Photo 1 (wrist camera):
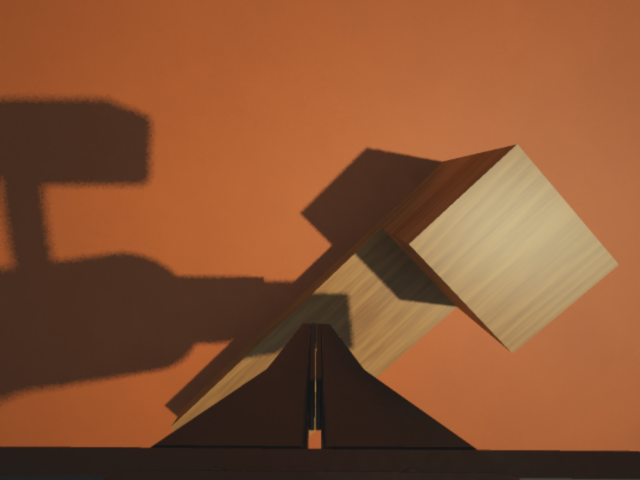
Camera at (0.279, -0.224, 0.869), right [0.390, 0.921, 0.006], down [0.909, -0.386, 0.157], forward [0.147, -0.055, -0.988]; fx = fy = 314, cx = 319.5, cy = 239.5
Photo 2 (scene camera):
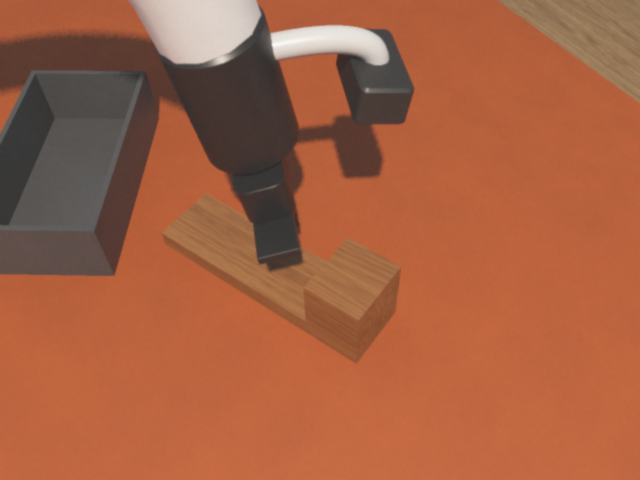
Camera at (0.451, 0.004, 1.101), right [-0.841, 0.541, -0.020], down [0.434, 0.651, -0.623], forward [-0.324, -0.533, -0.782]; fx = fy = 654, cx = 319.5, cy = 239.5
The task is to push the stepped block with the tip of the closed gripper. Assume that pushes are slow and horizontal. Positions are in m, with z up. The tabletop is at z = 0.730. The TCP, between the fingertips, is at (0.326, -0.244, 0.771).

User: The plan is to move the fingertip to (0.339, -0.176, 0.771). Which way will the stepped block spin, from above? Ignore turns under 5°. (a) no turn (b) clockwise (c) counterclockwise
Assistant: a
